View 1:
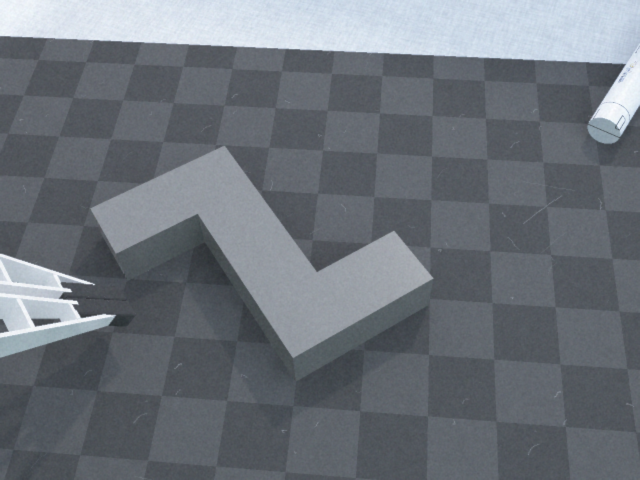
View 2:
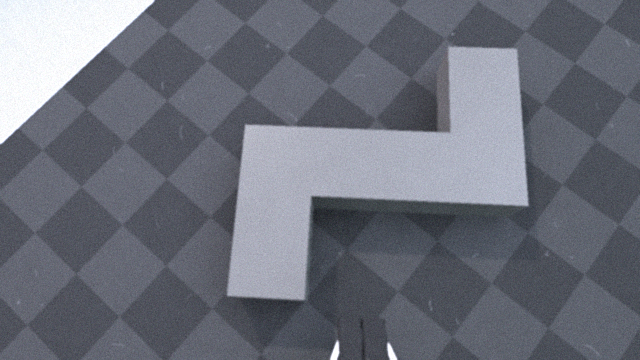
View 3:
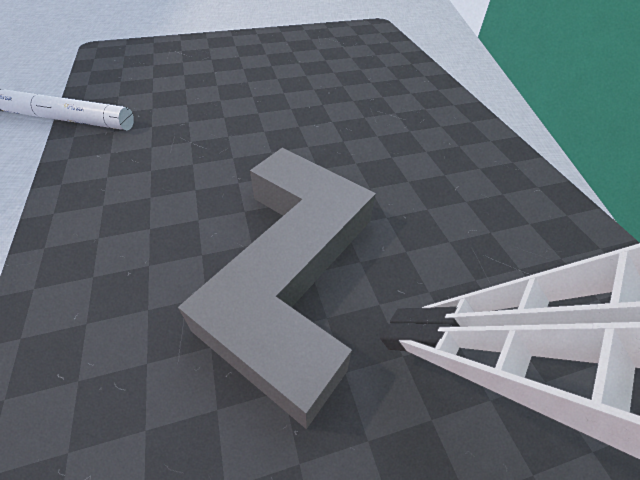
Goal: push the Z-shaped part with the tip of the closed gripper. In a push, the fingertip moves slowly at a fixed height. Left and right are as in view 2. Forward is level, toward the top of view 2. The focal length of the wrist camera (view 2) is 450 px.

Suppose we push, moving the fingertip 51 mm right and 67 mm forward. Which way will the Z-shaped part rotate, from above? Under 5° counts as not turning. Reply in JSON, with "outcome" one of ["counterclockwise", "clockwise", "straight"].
{"outcome": "counterclockwise"}
